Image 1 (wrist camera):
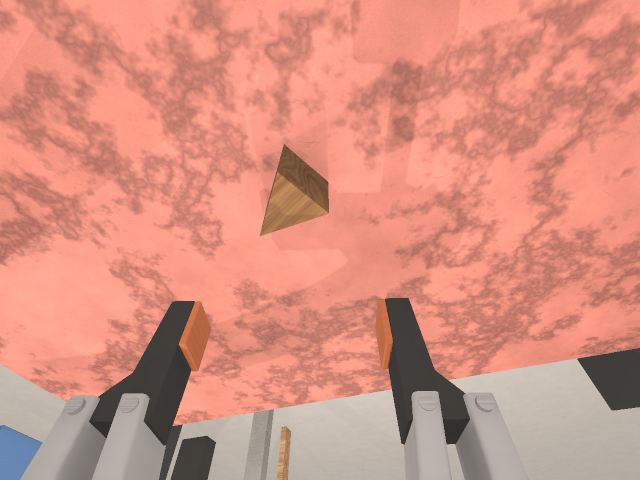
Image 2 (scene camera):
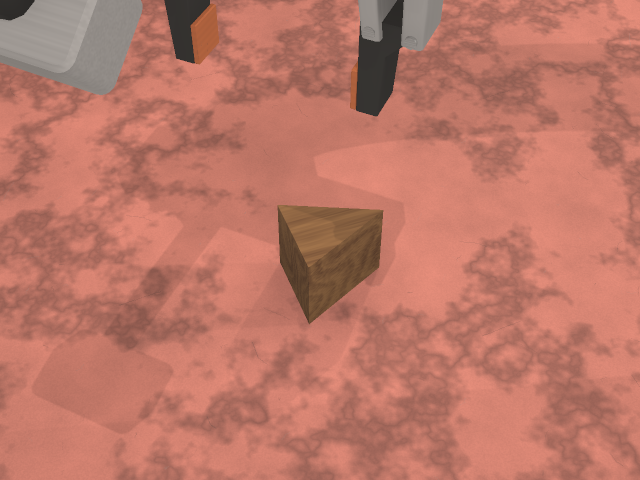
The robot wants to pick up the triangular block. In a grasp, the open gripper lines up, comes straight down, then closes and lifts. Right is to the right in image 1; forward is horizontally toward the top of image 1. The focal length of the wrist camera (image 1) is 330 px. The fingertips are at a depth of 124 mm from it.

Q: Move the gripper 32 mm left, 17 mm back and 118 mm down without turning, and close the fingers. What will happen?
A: A finger hits the triangular block on the way in.

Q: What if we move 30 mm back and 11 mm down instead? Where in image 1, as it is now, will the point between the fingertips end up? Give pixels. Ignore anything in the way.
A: (296, 336)

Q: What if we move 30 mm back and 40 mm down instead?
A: (299, 291)
